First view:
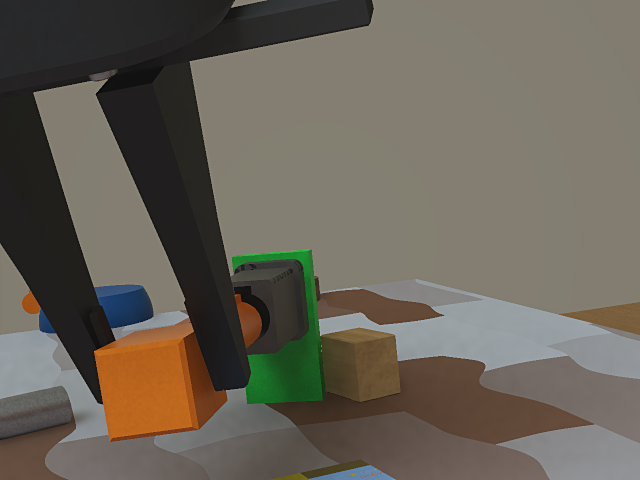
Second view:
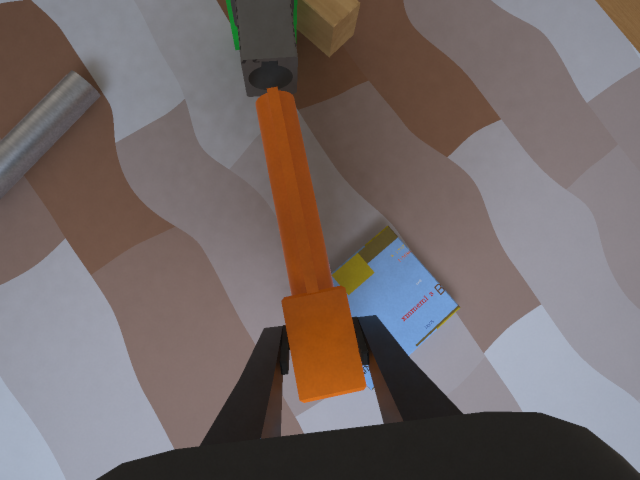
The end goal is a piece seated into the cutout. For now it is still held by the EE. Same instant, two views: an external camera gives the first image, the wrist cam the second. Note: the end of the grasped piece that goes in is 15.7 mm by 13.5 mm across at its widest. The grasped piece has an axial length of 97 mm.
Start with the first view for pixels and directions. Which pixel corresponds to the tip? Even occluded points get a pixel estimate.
(239, 324)

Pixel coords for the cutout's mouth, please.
(245, 318)

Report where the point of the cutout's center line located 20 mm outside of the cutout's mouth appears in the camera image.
(227, 330)

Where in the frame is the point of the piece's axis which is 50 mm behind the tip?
(199, 352)

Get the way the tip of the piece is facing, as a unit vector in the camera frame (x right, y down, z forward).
[0.12, -0.06, 0.99]

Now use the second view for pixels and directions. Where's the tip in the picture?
(274, 102)

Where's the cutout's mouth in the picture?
(270, 78)

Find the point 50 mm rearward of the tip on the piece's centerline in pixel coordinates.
(302, 241)

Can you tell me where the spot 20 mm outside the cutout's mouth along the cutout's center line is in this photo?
(276, 131)

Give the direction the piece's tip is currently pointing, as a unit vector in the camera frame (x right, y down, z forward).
[-0.20, -0.96, 0.21]

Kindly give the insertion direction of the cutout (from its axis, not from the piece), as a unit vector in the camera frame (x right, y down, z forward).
[-0.12, -0.98, 0.18]

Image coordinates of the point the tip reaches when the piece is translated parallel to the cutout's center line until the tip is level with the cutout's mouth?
(272, 78)

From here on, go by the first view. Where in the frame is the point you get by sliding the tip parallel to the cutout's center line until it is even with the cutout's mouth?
(247, 319)

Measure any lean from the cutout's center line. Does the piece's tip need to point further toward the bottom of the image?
No

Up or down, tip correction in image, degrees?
Up 3°

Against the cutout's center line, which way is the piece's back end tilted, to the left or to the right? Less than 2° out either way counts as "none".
Right

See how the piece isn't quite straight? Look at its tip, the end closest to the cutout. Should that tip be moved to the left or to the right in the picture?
Right

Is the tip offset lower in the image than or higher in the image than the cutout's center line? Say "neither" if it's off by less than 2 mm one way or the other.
neither

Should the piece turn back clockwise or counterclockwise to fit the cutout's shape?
clockwise

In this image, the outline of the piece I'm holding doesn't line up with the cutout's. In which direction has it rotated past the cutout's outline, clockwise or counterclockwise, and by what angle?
Counterclockwise, 4°.
